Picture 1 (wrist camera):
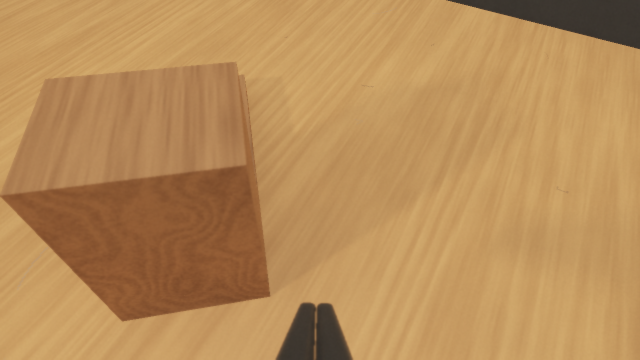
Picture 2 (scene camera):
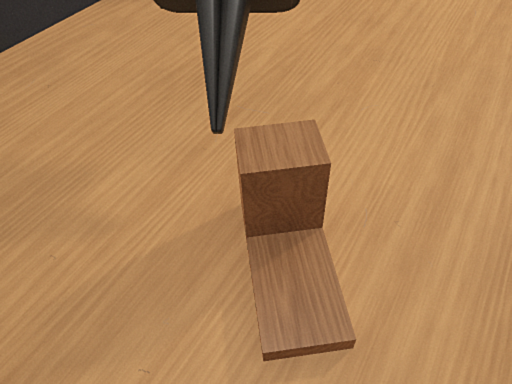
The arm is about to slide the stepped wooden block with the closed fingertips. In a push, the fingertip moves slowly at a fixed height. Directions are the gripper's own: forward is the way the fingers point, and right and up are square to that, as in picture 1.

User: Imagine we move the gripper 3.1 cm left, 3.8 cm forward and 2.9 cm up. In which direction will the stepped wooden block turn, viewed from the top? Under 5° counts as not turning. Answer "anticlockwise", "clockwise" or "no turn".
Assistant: anticlockwise
